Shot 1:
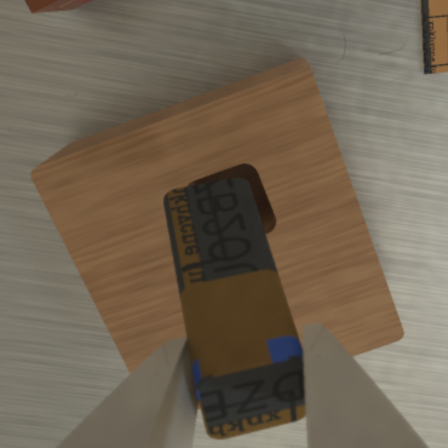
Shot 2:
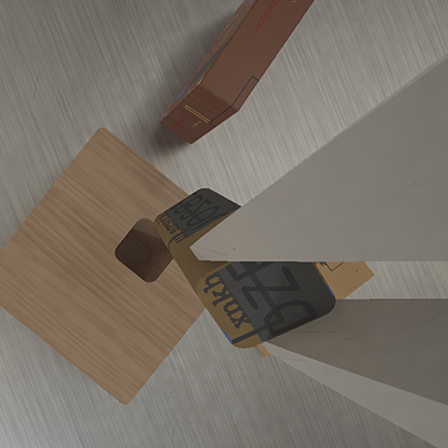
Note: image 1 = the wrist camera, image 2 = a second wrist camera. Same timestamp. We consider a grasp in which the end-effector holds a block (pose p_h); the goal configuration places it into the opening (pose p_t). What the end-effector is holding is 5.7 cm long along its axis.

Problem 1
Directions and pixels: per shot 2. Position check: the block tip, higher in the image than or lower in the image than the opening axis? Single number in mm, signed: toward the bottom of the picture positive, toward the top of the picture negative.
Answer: -4.6
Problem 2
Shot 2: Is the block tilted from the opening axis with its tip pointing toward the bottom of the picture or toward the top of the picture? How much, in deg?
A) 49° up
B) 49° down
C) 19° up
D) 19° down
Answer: C
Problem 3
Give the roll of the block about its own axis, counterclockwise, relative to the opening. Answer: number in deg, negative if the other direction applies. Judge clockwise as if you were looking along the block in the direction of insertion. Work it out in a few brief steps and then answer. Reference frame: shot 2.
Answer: Across its tip, its midline runs from (166, 242) to (222, 209)
Matched to the opening, that would run from (171, 247) to (217, 204)
So it's rolled about 14° clockwise
Answer: -14
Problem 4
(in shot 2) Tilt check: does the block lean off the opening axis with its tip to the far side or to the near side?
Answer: Far side
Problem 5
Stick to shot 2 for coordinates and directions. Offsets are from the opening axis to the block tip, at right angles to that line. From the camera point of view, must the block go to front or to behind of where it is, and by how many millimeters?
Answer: To front, 5.5 mm
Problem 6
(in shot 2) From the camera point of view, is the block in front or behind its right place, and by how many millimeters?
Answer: Behind, 5.5 mm
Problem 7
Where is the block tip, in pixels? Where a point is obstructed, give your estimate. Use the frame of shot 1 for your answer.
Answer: (210, 215)
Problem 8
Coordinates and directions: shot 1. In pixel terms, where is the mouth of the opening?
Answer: (230, 207)
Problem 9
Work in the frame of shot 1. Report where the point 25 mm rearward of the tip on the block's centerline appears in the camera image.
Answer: (227, 285)
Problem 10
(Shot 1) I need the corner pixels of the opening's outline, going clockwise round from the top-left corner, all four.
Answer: (180, 185), (252, 159), (280, 229), (210, 254)
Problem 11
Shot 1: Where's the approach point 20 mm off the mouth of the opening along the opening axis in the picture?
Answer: (225, 228)
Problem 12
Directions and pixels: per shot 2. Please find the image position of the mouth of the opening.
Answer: (147, 250)
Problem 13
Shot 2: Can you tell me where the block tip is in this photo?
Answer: (193, 226)
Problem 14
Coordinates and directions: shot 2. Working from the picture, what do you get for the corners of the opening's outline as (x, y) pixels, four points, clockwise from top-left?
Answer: (143, 214), (183, 246), (151, 286), (110, 254)
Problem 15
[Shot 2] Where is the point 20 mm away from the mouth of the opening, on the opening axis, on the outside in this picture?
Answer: (168, 245)
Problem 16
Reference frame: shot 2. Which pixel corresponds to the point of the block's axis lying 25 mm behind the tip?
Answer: (216, 248)
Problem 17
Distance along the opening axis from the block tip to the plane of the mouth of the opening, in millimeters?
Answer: 30.1 mm
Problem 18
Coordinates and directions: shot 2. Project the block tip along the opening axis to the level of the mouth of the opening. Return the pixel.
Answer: (157, 236)
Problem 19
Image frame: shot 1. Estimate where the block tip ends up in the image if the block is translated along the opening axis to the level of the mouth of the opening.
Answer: (220, 185)
